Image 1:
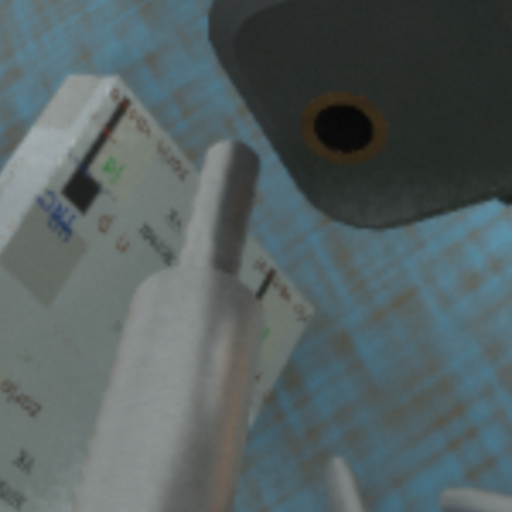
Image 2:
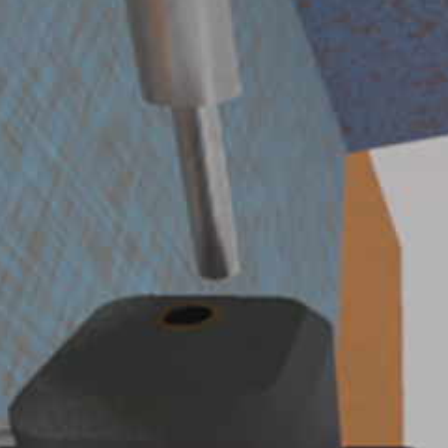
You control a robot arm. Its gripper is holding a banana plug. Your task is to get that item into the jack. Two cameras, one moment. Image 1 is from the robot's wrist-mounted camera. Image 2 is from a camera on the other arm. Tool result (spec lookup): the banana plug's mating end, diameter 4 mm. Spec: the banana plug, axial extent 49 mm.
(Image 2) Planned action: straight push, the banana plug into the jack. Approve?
No. Tilt the banana plug's back end 5° away from the camera, pivoting on its tip. Move the banana plug 3.4 mm left and 7.8 mm toward the camera. Then slide it straight in.

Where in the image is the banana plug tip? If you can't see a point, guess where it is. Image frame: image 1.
(234, 159)

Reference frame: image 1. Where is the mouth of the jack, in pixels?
(343, 128)

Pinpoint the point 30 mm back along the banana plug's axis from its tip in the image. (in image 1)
(167, 453)

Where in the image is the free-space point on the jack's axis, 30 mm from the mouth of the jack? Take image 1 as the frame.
(273, 437)

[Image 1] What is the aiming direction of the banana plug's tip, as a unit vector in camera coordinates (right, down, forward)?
[-0.04, -0.61, 0.79]

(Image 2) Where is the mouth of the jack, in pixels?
(187, 315)

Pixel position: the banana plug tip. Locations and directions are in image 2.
(219, 275)

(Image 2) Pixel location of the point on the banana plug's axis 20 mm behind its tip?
(188, 69)

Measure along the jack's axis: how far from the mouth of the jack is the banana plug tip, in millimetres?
0.3 mm

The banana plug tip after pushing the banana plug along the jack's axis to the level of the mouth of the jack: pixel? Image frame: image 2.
(219, 277)

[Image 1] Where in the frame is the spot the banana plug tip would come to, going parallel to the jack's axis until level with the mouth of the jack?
(234, 157)
